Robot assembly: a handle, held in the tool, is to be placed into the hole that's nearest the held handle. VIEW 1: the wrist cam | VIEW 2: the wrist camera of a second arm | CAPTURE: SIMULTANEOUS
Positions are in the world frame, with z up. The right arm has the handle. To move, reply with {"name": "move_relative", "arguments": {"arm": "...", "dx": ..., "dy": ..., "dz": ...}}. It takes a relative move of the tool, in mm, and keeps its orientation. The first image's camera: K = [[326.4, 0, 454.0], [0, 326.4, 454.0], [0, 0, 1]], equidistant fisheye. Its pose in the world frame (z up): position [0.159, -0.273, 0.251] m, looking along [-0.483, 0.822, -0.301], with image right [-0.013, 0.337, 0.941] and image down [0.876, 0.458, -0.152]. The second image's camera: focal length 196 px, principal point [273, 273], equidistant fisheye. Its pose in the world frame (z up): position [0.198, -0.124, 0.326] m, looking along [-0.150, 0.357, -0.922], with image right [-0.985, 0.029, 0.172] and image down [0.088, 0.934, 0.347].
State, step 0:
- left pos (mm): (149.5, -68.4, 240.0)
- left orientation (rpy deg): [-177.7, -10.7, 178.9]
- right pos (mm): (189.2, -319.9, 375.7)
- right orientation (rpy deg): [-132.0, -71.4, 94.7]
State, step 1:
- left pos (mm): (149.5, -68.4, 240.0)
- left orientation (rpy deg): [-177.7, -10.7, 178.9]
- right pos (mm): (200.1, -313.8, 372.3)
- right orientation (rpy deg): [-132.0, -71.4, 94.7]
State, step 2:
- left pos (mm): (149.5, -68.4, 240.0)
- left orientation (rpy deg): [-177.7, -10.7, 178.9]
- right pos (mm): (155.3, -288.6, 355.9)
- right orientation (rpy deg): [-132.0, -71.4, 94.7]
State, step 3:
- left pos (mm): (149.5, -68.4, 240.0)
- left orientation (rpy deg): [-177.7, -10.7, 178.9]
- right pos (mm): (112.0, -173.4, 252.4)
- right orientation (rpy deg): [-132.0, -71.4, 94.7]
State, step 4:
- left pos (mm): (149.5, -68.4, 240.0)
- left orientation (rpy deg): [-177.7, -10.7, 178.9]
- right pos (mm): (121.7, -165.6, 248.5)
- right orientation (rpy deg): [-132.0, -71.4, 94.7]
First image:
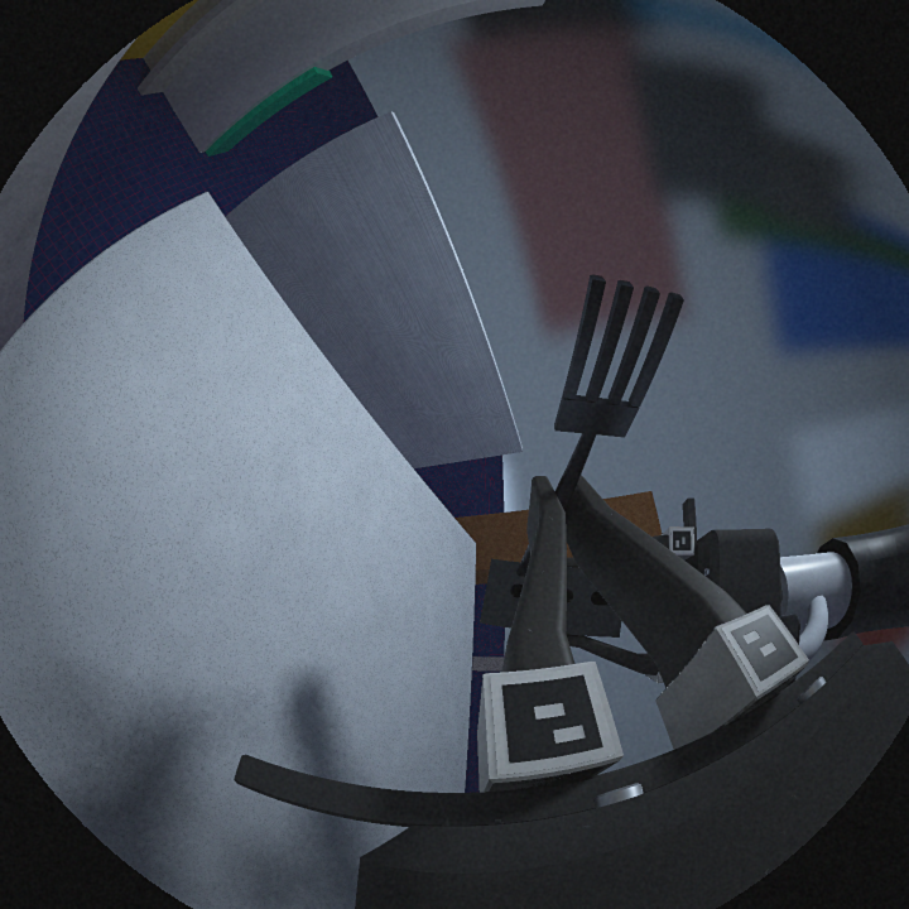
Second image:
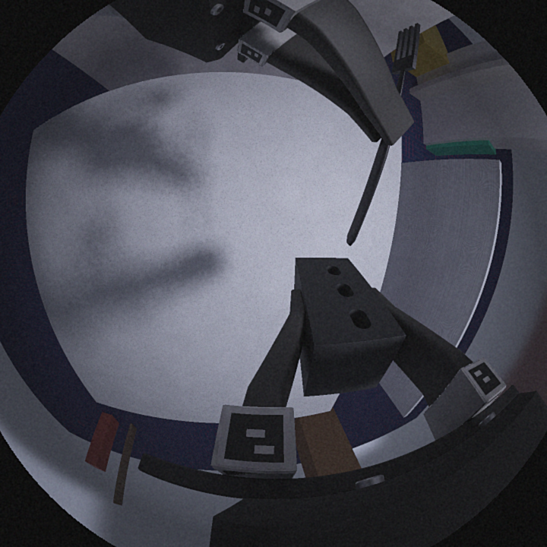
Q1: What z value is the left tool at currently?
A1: 240.0 mm
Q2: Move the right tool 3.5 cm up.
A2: {"name": "move_relative", "arguments": {"arm": "right", "dx": 0.0, "dy": 0.0, "dz": 35.0}}
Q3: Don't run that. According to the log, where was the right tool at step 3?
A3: (112.0, -173.4, 252.4)
